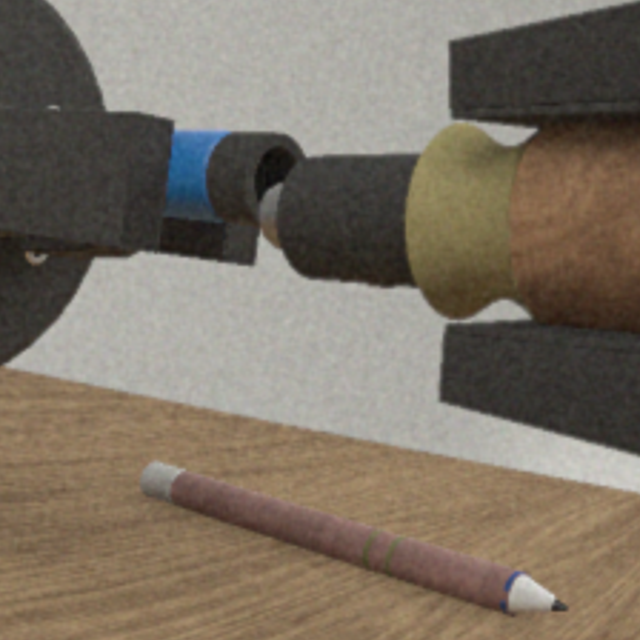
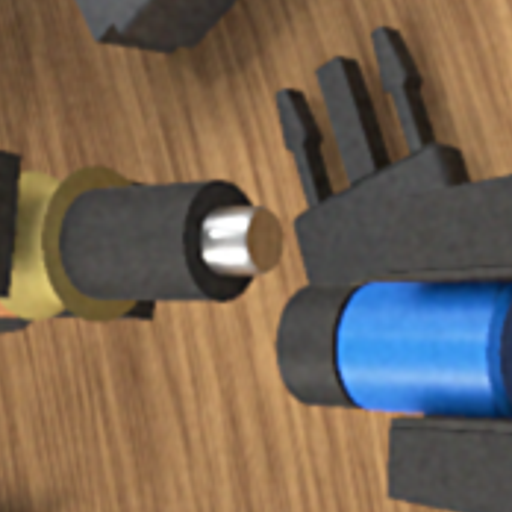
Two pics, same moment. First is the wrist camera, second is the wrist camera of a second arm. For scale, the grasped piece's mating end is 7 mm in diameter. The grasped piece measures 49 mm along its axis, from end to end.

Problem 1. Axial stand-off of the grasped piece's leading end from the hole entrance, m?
0.0106 m
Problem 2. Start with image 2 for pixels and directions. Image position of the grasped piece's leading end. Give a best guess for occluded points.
[265, 240]
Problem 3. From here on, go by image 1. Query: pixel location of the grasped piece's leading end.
[279, 216]
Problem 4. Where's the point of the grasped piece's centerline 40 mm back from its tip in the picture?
[598, 225]
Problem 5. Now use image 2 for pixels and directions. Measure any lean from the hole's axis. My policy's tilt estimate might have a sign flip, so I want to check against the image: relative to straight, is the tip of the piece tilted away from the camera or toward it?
The tip is tilted away from the camera.
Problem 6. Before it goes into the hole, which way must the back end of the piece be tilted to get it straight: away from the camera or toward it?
The back end must be tilted 3° away from the camera.
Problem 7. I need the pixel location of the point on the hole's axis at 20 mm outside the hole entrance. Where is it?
[170, 340]
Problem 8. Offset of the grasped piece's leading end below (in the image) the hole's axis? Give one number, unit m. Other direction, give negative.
-0.0101
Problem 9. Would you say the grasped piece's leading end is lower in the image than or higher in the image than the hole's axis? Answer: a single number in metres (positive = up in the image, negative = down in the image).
+0.0101
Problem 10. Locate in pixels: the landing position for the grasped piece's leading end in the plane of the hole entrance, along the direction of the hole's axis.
[344, 235]
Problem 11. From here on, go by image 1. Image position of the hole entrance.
[277, 180]
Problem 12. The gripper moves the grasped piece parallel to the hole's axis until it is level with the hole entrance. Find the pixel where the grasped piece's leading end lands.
[212, 209]
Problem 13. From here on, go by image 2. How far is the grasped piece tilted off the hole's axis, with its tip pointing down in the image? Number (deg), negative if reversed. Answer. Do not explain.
+1
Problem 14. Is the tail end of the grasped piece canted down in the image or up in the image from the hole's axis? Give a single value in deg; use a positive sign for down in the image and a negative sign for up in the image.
-1
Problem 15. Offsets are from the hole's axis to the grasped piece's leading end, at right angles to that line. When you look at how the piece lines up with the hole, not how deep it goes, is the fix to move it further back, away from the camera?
No
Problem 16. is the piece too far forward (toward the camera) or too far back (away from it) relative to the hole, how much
too far back, 5.0 mm
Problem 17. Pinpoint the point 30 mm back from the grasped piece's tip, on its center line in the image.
[70, 244]
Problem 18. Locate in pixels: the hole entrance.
[314, 344]
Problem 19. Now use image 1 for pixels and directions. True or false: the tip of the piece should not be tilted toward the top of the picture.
False
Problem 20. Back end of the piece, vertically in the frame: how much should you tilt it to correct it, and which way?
3°, down
